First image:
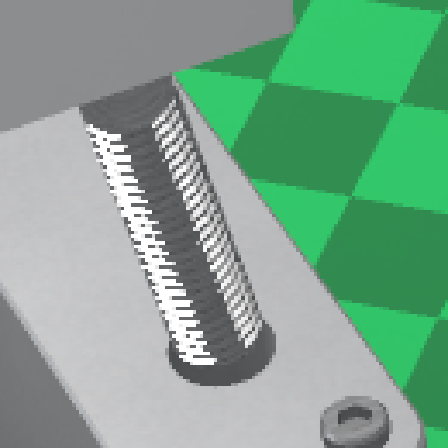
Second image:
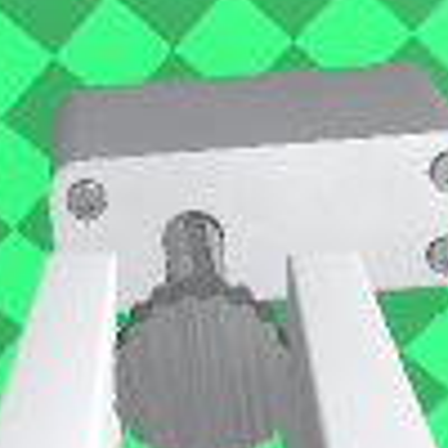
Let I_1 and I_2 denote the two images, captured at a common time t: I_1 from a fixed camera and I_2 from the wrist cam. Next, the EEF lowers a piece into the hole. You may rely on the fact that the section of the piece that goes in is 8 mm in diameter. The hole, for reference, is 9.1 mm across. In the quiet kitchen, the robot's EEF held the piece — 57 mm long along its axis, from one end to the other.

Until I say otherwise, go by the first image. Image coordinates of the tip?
(218, 333)
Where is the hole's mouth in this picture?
(222, 348)
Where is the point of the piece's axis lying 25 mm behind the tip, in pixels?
(142, 134)
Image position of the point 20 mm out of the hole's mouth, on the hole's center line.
(192, 169)
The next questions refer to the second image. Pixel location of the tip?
(194, 244)
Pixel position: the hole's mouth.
(193, 240)
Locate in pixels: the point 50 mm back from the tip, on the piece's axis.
(201, 360)
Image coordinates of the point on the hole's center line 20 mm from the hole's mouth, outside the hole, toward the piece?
(203, 299)
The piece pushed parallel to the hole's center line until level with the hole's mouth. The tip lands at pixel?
(193, 239)
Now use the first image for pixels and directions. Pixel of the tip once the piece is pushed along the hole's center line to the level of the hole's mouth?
(220, 348)
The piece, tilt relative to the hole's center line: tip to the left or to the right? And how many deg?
right, 8°
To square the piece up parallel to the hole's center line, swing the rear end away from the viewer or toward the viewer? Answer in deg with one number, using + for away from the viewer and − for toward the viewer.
5
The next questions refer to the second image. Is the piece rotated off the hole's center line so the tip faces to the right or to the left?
right
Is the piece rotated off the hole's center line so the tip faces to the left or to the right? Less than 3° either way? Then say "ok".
ok
